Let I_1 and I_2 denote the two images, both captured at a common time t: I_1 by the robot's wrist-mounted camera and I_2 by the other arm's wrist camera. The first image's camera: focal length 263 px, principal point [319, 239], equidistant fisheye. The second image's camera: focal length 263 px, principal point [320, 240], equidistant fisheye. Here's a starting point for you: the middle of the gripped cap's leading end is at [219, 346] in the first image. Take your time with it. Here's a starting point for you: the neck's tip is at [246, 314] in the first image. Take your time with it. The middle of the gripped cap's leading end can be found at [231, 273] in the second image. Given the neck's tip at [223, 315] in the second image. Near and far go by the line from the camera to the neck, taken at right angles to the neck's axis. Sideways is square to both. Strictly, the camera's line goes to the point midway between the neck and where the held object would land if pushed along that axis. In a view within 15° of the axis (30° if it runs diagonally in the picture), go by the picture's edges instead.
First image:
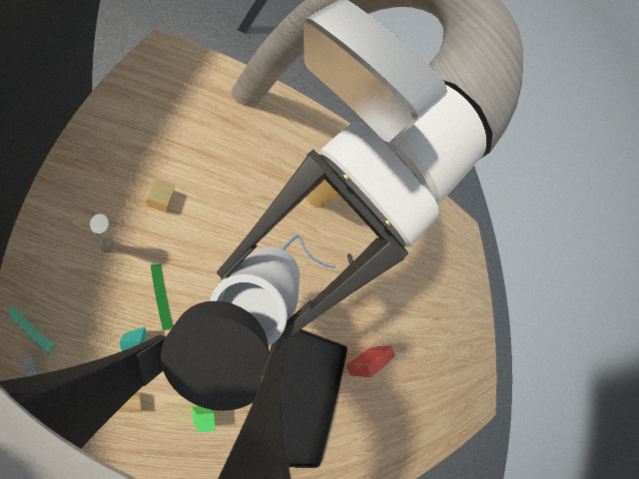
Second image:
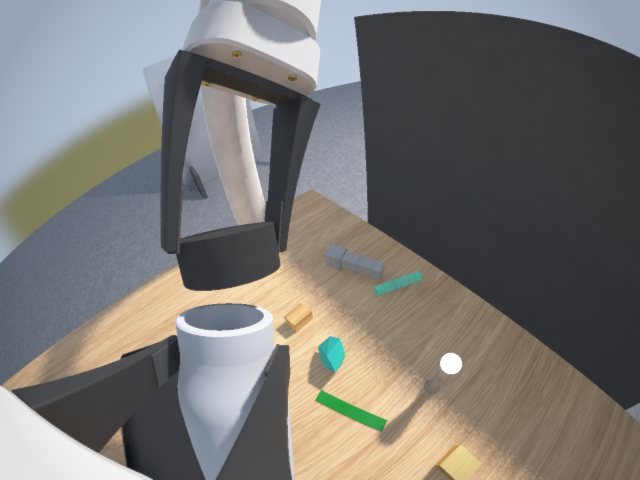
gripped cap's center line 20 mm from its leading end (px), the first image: [215, 365]
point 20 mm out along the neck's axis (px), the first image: [238, 327]
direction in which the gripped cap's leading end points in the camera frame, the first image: [-0.25, -0.07, 0.97]
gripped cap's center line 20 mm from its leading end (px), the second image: [224, 236]
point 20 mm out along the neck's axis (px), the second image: [221, 274]
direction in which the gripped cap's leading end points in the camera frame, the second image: [0.14, 0.98, 0.17]
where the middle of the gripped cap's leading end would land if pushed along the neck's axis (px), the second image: [233, 305]
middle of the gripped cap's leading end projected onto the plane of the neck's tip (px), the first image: [228, 334]

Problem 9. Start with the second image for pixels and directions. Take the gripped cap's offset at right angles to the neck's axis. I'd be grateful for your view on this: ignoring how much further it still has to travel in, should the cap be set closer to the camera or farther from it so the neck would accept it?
closer

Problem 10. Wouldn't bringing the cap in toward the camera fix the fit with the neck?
Yes

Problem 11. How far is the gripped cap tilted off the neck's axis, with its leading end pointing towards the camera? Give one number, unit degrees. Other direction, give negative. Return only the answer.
-4

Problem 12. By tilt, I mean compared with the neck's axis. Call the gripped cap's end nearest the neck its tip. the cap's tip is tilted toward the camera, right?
no

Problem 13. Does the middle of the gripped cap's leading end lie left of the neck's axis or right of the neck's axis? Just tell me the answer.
right

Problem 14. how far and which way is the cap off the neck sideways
5.3 mm right

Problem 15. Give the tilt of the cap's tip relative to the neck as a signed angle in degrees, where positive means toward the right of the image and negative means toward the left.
+11°

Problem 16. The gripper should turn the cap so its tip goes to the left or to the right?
So the tip goes to the left.
